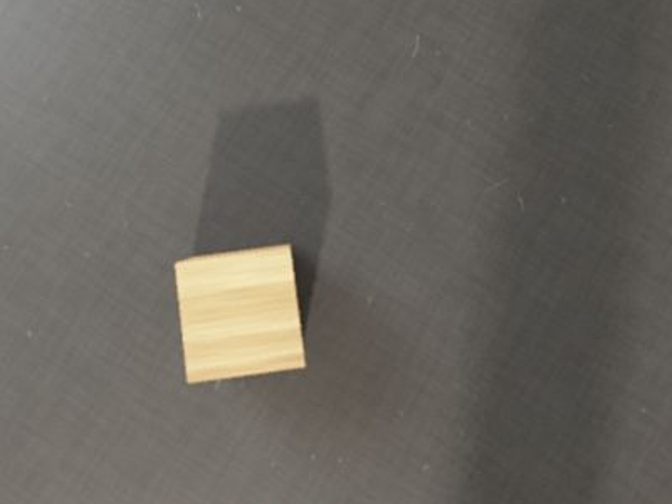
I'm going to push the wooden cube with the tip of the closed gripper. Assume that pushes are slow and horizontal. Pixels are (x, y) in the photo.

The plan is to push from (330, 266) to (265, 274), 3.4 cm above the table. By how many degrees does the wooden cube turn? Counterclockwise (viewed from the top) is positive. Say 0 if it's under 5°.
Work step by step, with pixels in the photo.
In the photo, it goes mostly left.
The center of mass is at (243, 307).
The push's line passes above the center of mass.
Pushing left, above the center of mass, turns it counterclockwise.
Answer: 15
